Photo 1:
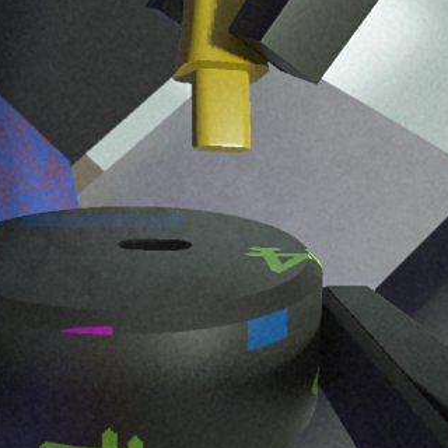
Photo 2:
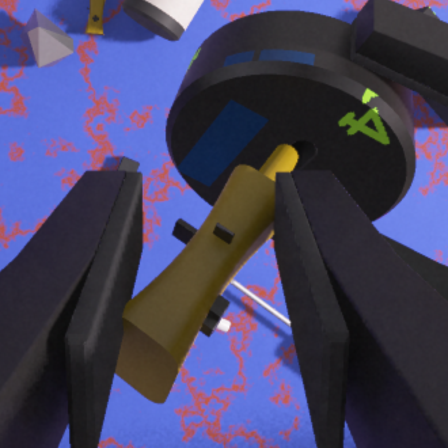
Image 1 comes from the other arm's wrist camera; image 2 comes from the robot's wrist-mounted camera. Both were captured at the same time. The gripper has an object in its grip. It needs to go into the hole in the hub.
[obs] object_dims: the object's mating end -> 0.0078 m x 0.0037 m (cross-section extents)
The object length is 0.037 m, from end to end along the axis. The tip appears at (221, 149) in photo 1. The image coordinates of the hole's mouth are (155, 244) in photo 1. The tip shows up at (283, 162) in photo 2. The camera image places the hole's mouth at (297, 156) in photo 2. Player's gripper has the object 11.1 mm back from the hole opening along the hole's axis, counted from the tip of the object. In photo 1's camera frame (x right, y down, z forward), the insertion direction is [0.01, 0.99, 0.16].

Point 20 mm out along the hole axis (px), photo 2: (281, 252)
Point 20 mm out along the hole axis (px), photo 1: (155, 80)
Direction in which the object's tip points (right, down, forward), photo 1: [-0.01, 0.98, -0.18]
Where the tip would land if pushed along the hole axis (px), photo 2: (292, 113)
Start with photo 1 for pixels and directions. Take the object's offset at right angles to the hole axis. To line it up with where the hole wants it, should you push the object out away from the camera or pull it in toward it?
Pull in
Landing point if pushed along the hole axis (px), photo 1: (220, 232)
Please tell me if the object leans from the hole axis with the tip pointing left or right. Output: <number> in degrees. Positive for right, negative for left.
1.2
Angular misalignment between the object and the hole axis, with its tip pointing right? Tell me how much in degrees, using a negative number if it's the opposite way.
1.2
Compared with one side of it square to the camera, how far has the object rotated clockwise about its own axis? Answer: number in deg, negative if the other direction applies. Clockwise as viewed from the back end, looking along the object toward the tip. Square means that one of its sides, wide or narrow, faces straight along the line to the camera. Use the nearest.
-20.3
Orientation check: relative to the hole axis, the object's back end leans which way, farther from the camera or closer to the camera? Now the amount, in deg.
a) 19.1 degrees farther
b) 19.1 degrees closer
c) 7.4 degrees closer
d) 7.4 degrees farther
a
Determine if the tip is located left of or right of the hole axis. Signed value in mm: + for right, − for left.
8.2
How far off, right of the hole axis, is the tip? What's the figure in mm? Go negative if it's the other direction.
8.2
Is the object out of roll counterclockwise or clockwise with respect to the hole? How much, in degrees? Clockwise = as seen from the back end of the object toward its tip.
Counterclockwise, 14.5 degrees
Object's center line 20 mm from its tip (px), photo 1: (218, 5)
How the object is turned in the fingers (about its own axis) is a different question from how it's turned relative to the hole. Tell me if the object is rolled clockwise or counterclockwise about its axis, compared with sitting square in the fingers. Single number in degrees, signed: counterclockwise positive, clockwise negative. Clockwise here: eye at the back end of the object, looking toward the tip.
-15.4
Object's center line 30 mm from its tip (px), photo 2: (176, 308)
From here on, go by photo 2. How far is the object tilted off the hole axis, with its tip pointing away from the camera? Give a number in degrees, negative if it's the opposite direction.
8.1
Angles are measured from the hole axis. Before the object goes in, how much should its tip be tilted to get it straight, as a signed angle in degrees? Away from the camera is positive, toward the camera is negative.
-8.1°
